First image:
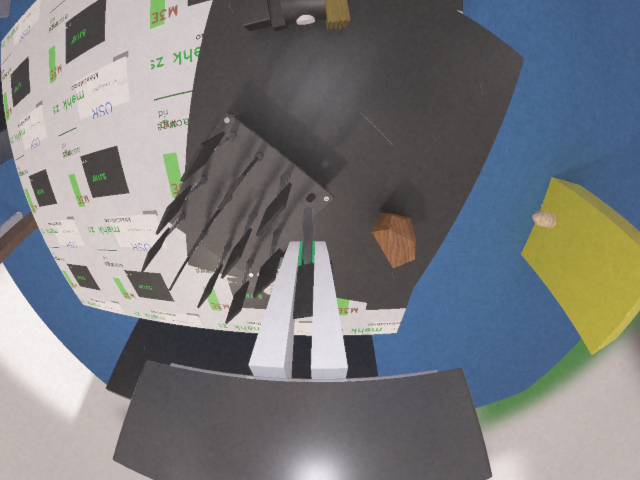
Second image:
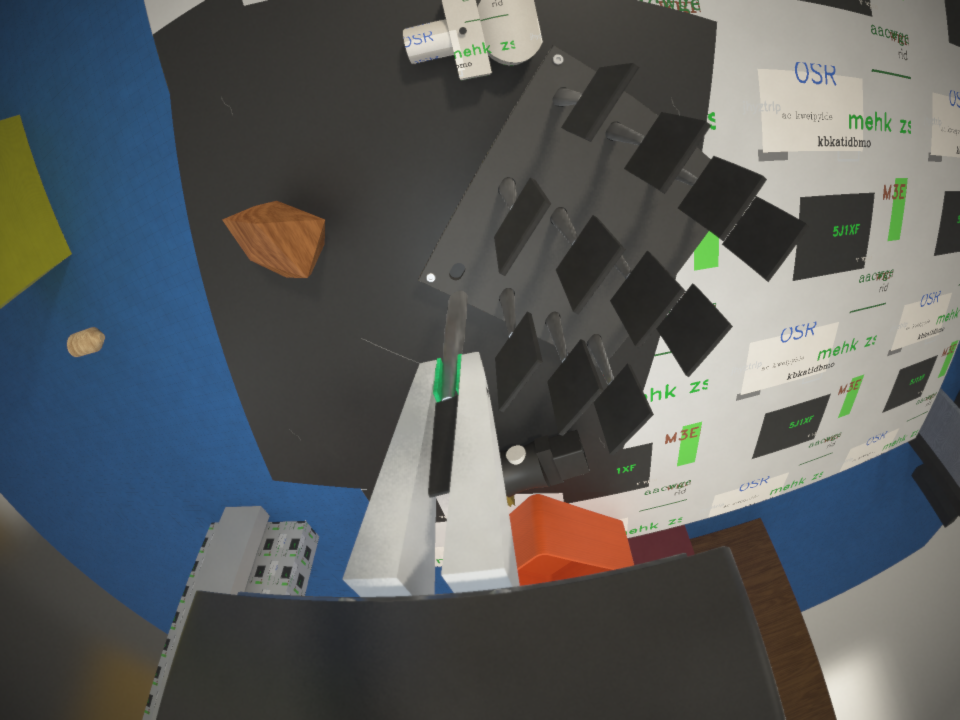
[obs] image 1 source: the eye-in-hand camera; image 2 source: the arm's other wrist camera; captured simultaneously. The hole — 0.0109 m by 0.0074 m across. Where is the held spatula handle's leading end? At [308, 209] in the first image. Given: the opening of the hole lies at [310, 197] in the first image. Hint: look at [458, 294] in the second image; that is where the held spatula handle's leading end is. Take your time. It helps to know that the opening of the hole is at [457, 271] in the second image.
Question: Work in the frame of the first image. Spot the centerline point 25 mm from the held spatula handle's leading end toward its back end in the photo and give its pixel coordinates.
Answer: [308, 223]
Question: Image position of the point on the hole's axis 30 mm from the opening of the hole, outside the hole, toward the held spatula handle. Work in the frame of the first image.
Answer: [309, 212]
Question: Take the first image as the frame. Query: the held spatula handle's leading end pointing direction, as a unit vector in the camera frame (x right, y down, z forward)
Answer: [-0.03, -0.54, 0.84]
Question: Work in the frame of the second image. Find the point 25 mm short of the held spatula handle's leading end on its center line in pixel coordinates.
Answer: [455, 320]
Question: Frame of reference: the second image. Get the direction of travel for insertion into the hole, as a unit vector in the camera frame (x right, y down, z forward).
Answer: [0.00, -0.57, 0.82]
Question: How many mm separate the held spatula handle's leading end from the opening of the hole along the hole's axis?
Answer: 26.1 mm
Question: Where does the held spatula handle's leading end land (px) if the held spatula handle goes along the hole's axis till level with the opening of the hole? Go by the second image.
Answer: [460, 273]
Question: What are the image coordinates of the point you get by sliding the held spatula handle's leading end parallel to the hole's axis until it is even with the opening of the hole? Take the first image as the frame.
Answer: [309, 196]
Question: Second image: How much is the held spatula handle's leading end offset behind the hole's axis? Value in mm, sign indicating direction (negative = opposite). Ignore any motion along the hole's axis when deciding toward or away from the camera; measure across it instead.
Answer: 0.7
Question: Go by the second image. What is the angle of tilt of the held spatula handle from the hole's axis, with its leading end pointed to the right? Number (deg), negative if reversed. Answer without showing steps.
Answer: 1.2
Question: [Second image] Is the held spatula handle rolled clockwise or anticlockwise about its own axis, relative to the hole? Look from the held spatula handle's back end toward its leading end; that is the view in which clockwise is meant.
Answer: clockwise
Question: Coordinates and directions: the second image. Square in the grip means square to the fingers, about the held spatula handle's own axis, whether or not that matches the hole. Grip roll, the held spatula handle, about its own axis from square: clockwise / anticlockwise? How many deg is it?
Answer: anticlockwise, 12.0°
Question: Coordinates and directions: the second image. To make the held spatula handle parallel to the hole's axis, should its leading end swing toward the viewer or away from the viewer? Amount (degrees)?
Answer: away, 2.1°
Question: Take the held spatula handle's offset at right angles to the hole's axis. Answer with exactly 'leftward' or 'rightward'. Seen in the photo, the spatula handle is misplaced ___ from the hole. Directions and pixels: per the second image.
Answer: rightward
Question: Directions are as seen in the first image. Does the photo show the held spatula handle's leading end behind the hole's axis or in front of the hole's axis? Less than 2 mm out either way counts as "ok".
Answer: ok
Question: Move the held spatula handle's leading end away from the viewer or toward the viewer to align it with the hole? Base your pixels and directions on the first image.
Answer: away
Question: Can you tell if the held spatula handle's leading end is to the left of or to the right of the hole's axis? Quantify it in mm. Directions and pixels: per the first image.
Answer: left, 1.4 mm
